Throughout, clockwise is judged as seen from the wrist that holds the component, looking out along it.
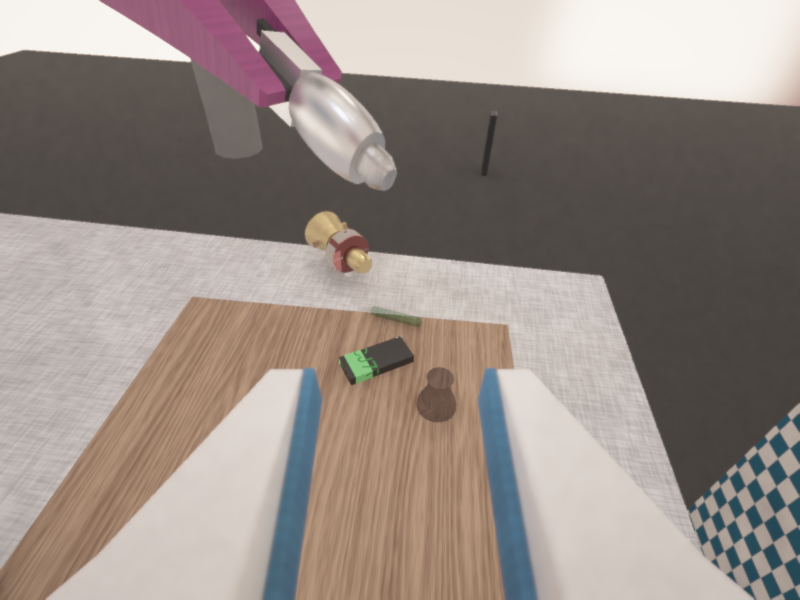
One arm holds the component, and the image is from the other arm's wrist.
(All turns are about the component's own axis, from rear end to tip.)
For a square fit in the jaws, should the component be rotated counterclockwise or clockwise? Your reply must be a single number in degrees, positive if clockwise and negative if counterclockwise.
10
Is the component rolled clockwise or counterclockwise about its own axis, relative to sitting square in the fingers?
Counterclockwise
